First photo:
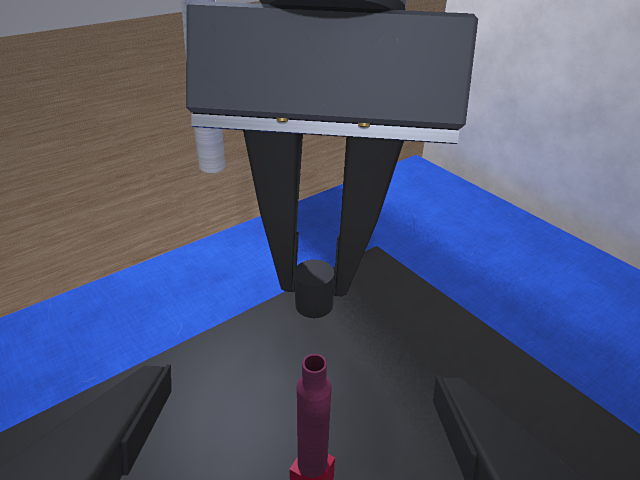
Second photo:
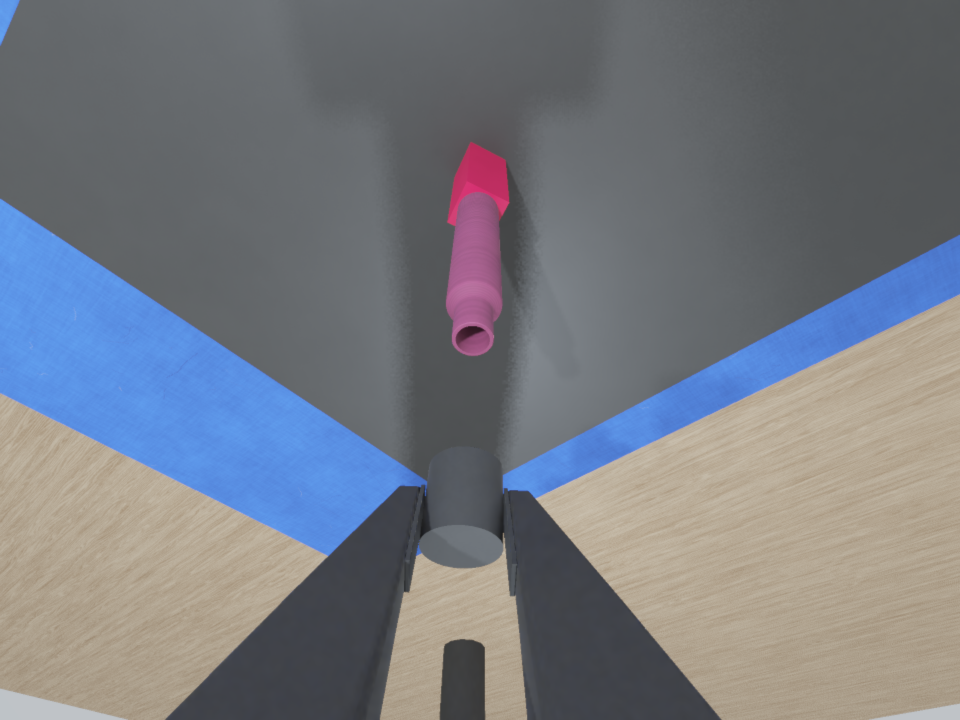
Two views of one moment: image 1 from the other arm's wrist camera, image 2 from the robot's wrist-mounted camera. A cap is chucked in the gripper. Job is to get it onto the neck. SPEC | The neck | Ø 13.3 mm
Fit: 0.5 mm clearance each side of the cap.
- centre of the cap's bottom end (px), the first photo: (314, 304)
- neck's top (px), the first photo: (314, 363)
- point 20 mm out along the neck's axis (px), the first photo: (315, 337)
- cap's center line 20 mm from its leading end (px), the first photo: (314, 273)
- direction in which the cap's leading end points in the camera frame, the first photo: [0.00, 0.79, 0.62]
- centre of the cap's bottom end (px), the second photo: (466, 469)
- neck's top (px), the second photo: (472, 339)
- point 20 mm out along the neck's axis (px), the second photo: (471, 382)
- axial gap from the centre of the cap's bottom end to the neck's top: 47.5 mm
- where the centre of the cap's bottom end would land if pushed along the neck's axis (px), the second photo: (471, 349)
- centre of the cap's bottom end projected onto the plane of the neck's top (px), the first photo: (313, 369)
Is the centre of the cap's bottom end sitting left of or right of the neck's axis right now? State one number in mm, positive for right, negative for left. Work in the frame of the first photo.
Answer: -0.7
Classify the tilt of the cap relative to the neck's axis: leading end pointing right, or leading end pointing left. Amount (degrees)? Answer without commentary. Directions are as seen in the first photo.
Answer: right, 1°
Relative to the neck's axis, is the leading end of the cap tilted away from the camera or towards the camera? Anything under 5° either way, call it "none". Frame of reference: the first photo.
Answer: none
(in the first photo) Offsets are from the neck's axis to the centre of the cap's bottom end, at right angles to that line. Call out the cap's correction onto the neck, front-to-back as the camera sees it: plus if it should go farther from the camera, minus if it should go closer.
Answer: +4.0 mm
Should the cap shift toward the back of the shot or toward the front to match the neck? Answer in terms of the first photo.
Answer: Toward the back
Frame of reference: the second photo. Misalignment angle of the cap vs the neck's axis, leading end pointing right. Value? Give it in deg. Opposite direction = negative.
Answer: +1
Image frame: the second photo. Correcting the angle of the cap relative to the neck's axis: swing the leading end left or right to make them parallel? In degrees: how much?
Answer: left, 1°
